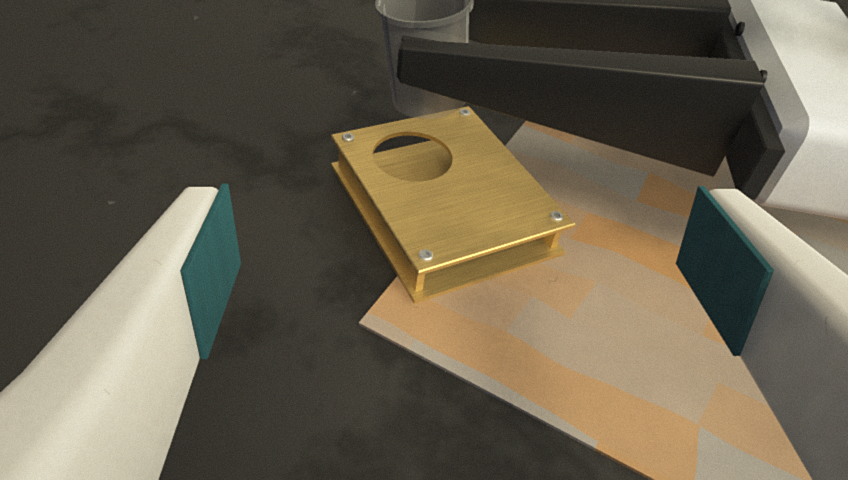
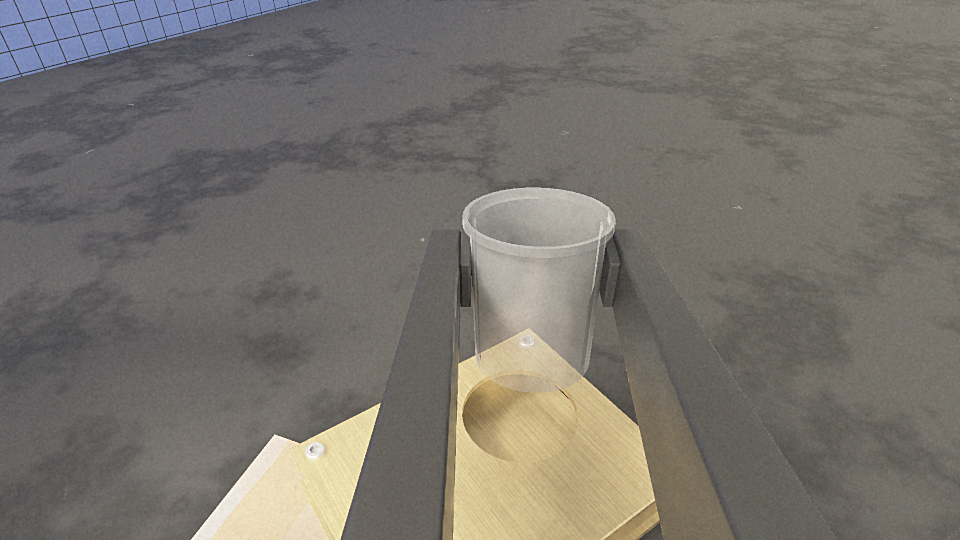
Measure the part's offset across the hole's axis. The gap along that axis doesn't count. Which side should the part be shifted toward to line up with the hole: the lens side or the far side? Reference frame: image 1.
the lens side
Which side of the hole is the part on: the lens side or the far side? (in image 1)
the far side
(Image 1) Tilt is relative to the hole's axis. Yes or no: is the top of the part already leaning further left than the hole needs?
yes
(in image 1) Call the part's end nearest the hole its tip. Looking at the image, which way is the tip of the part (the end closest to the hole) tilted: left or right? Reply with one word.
right
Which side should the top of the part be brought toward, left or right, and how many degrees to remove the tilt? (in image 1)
Right, 9°
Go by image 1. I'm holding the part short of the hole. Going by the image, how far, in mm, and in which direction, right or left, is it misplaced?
4.1 mm, right
